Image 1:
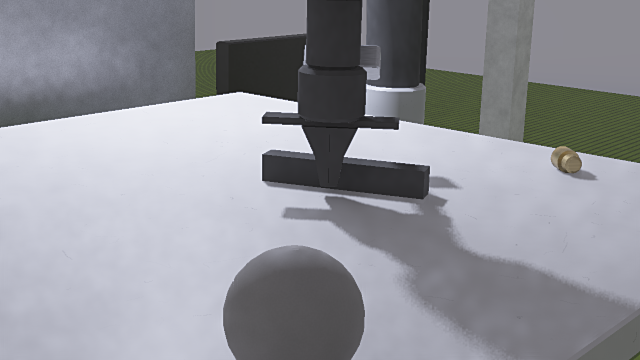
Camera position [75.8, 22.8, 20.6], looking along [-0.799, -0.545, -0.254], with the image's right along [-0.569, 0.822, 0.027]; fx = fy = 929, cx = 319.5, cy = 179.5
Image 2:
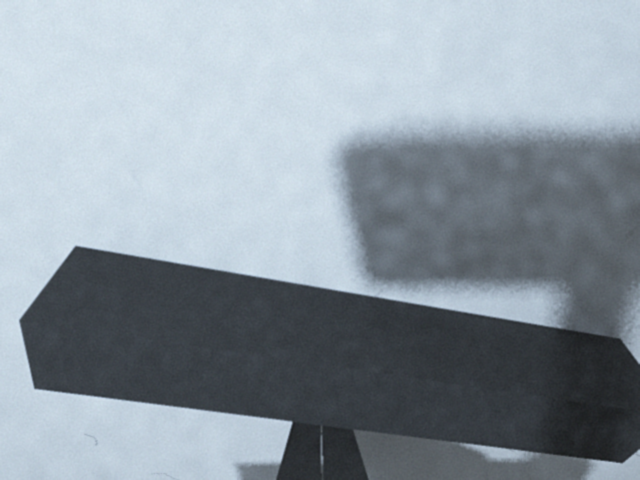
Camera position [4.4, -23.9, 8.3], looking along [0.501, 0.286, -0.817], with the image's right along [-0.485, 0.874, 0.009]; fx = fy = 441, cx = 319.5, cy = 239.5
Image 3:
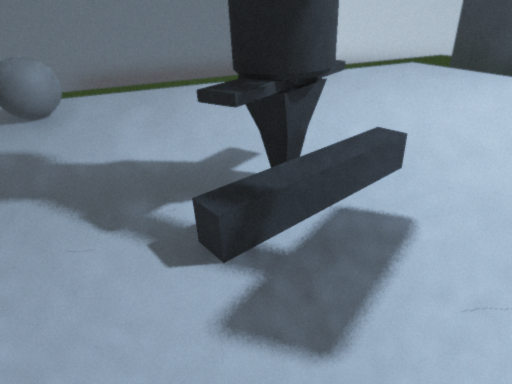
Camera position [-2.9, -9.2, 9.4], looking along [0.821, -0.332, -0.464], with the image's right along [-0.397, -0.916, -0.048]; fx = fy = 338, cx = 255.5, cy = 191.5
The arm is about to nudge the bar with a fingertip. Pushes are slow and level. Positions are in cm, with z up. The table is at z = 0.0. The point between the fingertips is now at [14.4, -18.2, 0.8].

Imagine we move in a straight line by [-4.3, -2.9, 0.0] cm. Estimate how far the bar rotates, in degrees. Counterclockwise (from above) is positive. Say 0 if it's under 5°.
-20
